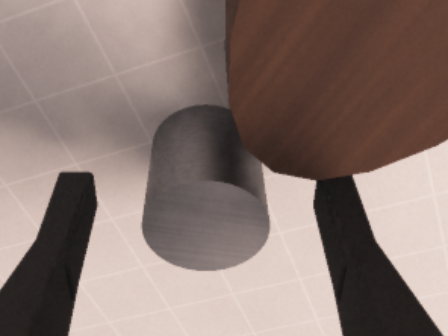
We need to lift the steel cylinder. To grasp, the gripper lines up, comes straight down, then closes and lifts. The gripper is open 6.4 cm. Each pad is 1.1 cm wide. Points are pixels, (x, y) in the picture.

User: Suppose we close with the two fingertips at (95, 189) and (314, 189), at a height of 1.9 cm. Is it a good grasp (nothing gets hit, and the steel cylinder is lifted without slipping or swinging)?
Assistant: Yes
